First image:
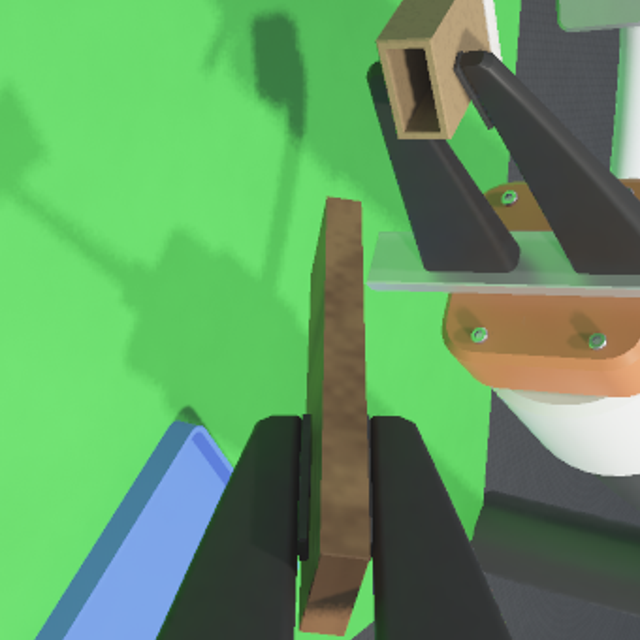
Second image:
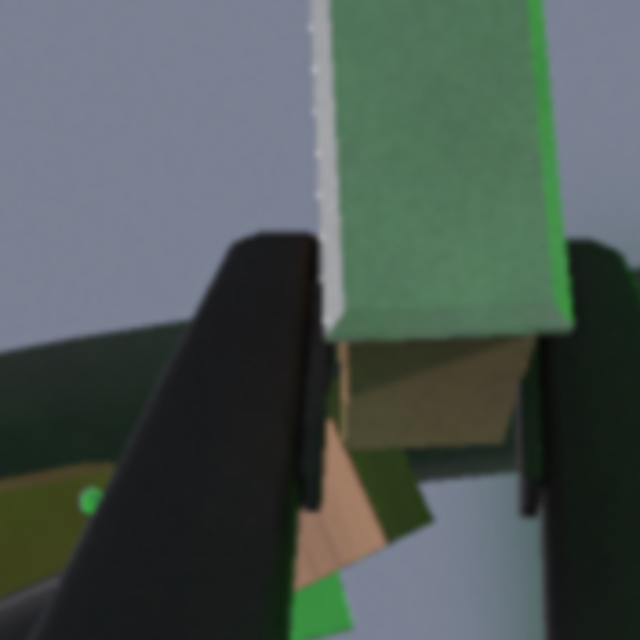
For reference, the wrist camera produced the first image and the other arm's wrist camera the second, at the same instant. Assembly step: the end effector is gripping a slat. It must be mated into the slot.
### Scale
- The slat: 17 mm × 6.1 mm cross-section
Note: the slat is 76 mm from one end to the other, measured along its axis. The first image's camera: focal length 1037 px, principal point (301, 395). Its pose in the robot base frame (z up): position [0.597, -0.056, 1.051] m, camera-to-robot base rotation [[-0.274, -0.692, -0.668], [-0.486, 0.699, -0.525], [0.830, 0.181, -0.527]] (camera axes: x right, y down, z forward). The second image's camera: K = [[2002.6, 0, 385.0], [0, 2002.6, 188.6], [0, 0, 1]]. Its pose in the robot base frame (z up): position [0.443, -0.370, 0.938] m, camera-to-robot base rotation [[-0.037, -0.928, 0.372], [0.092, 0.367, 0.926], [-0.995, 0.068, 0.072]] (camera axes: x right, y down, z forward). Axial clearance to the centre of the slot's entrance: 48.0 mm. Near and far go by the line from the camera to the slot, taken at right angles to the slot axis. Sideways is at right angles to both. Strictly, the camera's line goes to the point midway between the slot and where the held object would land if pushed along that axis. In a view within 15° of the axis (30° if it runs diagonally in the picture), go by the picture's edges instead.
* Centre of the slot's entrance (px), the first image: (413, 92)
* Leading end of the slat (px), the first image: (335, 238)
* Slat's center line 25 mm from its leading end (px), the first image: (334, 331)
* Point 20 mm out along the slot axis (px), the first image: (380, 148)
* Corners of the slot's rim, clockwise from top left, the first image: (384, 49), (424, 47), (440, 132), (403, 133)
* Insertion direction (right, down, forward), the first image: [0.38, -0.72, 0.58]
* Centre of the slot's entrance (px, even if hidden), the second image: (414, 304)
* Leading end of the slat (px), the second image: (377, 454)
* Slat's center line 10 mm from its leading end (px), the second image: (339, 477)
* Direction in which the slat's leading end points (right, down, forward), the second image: [0.40, -0.35, -0.85]
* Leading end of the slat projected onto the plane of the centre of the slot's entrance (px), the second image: (390, 301)
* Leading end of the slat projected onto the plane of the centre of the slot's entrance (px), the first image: (421, 90)

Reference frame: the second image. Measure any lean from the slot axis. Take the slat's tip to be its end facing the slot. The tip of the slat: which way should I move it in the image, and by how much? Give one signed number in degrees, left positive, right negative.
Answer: 22°

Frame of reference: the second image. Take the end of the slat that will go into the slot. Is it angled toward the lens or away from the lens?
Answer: Away from the lens

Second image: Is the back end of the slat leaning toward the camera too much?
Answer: Yes

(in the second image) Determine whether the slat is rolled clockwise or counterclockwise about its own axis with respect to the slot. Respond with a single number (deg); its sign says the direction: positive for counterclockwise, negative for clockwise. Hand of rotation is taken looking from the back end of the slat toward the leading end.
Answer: -24

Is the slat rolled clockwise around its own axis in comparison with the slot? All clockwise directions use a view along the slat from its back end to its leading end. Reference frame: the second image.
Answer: Yes

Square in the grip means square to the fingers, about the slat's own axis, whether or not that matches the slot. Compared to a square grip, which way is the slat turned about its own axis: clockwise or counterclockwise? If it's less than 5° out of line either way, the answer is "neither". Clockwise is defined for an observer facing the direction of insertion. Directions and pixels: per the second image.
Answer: Clockwise

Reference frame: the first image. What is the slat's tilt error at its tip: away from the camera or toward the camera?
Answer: The tip is off by 14° away from the camera.

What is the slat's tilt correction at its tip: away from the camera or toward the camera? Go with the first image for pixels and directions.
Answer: The tip needs 14° toward the camera.
